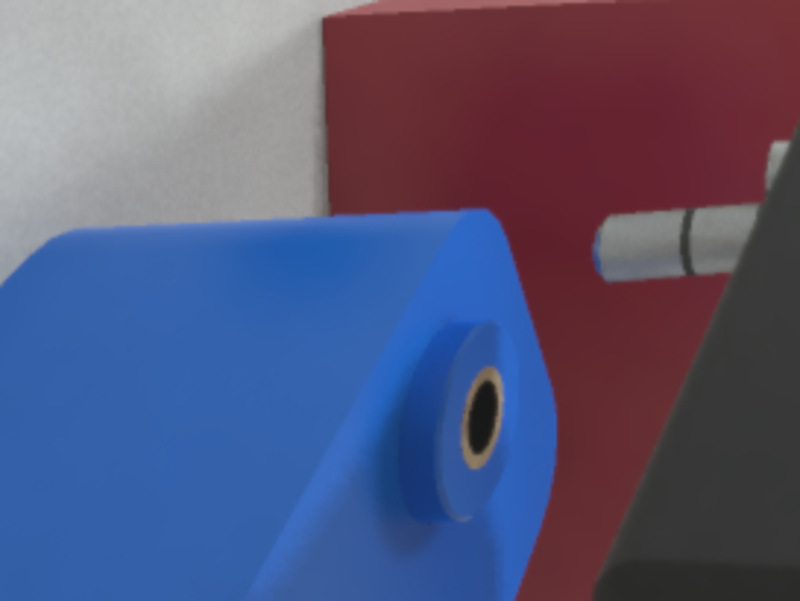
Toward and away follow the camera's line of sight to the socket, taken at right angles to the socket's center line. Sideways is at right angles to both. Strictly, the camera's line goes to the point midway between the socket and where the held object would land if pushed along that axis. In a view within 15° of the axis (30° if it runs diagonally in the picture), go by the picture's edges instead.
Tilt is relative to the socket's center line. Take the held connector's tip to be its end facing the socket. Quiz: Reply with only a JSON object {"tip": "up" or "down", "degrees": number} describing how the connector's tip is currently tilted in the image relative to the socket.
{"tip": "down", "degrees": 2.1}
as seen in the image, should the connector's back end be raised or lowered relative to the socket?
it should be lowered.
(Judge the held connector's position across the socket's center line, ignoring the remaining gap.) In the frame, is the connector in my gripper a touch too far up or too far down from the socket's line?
up
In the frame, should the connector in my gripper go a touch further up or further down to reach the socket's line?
down
